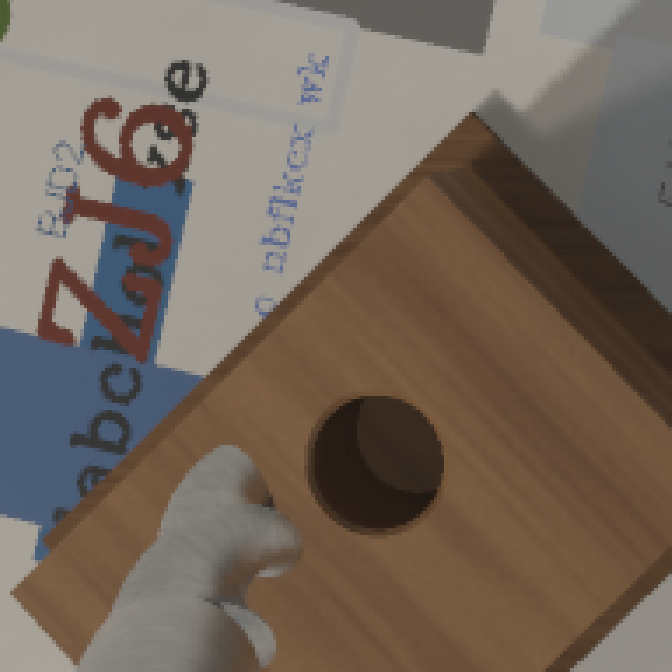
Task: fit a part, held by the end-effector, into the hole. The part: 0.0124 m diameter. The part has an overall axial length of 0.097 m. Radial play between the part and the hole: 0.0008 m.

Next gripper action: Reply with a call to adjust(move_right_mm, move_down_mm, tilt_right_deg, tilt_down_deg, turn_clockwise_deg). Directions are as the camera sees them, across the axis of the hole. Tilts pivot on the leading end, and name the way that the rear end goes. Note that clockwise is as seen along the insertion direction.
adjust(4.7, 1.5, -9, -3, 0)

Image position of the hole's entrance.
(377, 463)

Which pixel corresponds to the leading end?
(243, 510)

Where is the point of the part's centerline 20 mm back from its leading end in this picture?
(221, 563)

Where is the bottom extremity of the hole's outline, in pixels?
(376, 530)

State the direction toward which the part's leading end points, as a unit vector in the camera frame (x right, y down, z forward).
[0.00, 0.00, 1.00]

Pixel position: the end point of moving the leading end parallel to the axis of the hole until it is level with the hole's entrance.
(333, 447)
